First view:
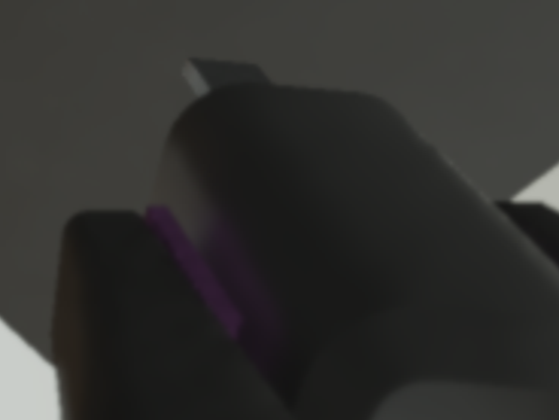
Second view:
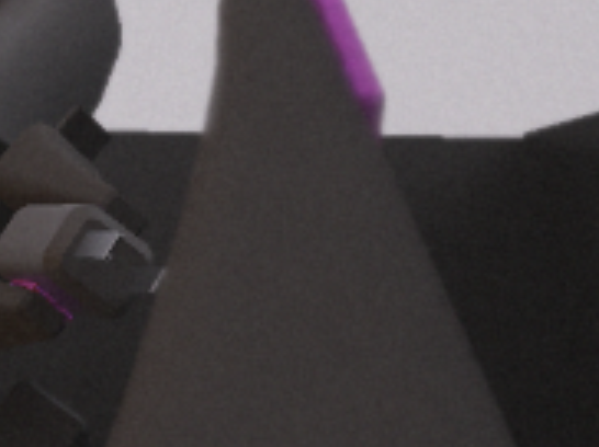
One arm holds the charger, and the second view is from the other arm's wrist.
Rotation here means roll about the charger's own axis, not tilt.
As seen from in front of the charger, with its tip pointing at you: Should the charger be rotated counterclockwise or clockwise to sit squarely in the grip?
Clockwise
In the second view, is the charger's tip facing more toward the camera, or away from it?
Toward
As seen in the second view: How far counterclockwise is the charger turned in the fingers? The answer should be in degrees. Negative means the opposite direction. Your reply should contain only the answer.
5.7
